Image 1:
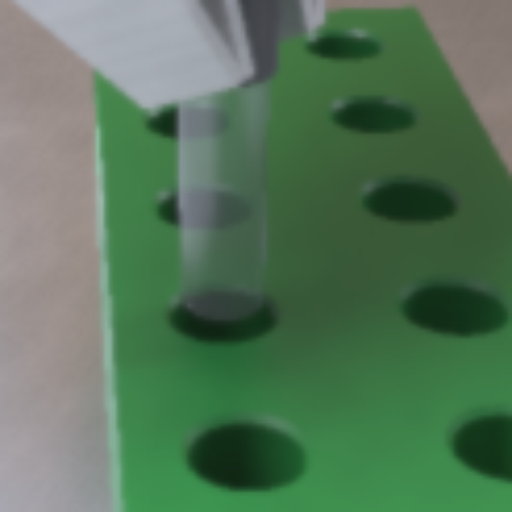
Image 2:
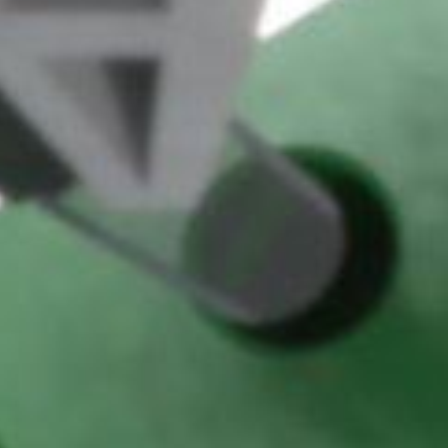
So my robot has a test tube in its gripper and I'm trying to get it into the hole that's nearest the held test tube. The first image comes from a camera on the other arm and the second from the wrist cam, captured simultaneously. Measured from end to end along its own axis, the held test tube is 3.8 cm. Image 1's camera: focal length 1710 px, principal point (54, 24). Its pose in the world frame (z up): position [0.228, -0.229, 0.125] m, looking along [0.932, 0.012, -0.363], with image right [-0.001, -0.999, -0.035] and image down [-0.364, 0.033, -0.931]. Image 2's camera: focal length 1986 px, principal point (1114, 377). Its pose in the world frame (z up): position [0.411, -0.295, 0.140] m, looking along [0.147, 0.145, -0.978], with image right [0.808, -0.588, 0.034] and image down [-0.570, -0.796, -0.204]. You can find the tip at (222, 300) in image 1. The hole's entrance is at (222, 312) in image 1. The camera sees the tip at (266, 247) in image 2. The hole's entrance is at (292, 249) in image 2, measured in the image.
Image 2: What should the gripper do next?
It's lined up and straight, so guide it straight in.
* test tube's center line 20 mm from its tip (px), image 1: (223, 136)
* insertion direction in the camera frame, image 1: [0.04, 0.93, 0.36]
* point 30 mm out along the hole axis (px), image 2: (39, 67)
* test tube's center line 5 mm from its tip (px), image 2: (232, 223)
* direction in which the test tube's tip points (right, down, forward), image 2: [-0.04, 0.20, 0.98]
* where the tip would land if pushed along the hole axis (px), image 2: (279, 257)
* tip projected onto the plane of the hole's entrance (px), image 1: (222, 316)

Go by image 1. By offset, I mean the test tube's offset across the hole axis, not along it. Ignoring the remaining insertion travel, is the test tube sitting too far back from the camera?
No.

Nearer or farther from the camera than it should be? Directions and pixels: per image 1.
nearer
